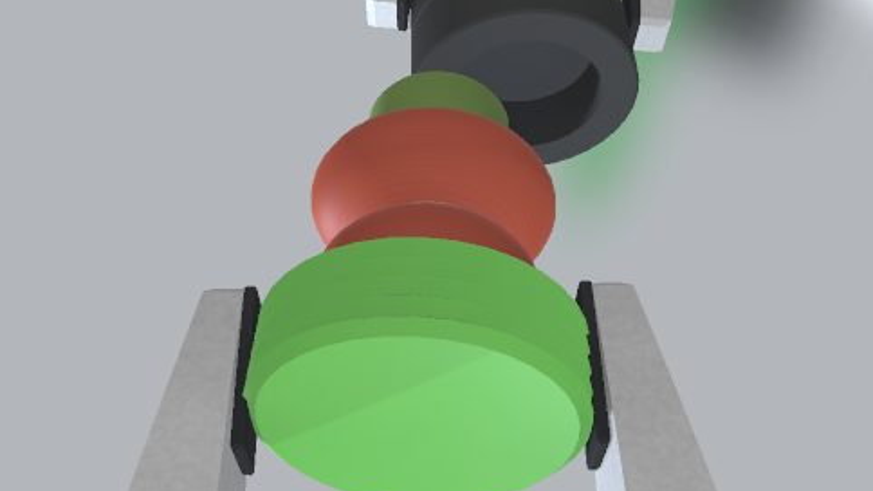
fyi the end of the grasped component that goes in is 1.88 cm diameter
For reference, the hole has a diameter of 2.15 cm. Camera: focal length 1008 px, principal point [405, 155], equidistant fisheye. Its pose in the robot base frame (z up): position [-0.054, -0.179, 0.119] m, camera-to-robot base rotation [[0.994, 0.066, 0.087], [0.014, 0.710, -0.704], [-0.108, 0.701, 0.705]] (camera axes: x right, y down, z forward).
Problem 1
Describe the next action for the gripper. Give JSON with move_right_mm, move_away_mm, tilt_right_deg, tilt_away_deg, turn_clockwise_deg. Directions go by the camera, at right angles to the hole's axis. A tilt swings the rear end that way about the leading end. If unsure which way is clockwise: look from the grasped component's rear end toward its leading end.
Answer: {"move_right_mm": 12.2, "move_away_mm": 1.9, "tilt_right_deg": 4, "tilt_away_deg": 7, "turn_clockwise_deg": 0}
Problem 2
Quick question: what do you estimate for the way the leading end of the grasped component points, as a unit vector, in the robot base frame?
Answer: [0.09, -1.00, 0.02]
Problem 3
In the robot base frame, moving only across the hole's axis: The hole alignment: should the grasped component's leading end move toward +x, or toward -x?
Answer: +x
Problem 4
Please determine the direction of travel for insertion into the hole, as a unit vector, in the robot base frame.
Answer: [0.00, -1.00, -0.08]
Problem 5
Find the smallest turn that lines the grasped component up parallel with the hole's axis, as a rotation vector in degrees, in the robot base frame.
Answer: [6, 0, -5]
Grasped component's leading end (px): [439, 123]
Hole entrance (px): [526, 96]
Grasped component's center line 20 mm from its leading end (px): [431, 233]
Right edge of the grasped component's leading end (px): [505, 120]
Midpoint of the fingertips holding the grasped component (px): [418, 301]
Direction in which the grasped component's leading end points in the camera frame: [0.07, -0.69, 0.72]
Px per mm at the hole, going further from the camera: 4.9
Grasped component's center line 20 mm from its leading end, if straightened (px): [443, 245]
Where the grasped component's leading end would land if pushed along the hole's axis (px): [438, 93]
